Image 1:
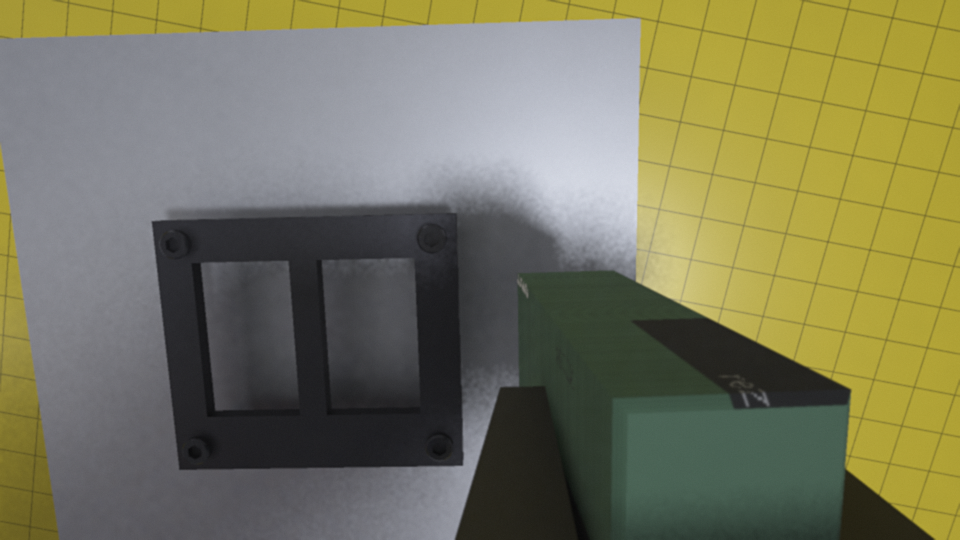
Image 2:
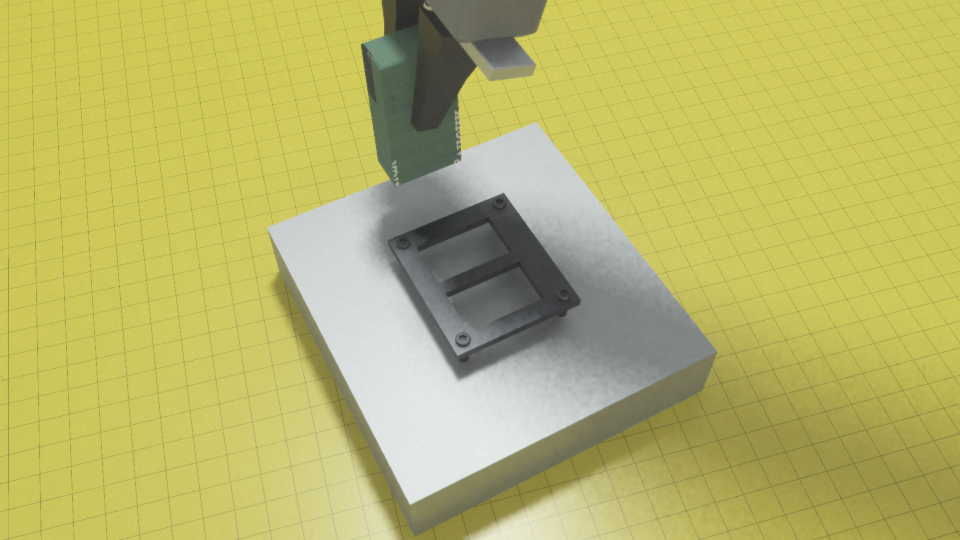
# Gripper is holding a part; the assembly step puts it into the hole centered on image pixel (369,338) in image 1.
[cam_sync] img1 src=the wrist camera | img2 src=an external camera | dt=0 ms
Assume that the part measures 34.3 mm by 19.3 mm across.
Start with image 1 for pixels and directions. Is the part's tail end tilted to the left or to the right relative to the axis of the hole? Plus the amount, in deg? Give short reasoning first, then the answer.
Tip at [564, 353]
50 mm back along its center line: [648, 476]
If it were straight, that would be at [623, 477]
The difference has a component of 24.0 px to the right
At about 8.55 px/mm, that's 24.0 / 8.55 = 2.8 mm
Its tail end leans asin(2.8 / 50) = 3° that way, so its tip points to the left
Answer: right, 3 degrees

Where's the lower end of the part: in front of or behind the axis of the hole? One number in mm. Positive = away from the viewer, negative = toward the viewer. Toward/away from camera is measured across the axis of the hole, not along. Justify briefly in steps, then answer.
Image 1: tip at [564, 353], hole at [369, 338]
Image 2: tip at [419, 162], hole at [464, 249]
Let g be the gap along the axis, d the offset away from image 1's camera, and s the offset to the right in image 1
s ≈ 42.9 mm
In image 1 it looks -21.6 mm out along the axis: 0.33 g + 0.83 d - 0.46 s = -21.6
In image 2 it looks 41.0 mm out along the axis: 0.61 g + 0.21 d + 0.77 s = 41.0
Solving: g = 16.0 mm, d = -8.6 mm
Answer: -8.6

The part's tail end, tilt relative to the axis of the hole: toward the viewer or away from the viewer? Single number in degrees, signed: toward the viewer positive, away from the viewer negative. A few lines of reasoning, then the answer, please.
Tip at [564, 353]
50 mm back along its center line: [648, 476]
If it were straight, that would be at [623, 477]
The difference has a component of 4.0 px toward the viewer
At about 8.09 px/mm, that's 4.0 / 8.09 = 0.5 mm
Its tail end leans asin(0.5 / 50) = 1° that way, so its tip points away from the viewer
Answer: 1
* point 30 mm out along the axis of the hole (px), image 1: [335, 381]
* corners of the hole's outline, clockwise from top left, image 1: [316, 260], [414, 258], [420, 413], [326, 415]
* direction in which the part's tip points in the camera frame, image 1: [-0.04, -0.15, 0.99]
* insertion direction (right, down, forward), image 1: [0.02, -0.15, 0.99]
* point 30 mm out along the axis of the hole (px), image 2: [463, 207]
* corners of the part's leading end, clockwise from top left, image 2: [380, 162], [442, 139], [459, 161], [396, 186]
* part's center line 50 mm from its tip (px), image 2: [411, 78]
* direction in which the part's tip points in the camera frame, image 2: [0.02, 0.63, 0.78]
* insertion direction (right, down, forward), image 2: [0.00, 0.59, 0.81]
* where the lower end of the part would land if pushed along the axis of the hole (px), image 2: [421, 185]
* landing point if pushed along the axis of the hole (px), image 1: [555, 333]

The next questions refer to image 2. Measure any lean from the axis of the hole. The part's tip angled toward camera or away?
toward

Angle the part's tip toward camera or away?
away
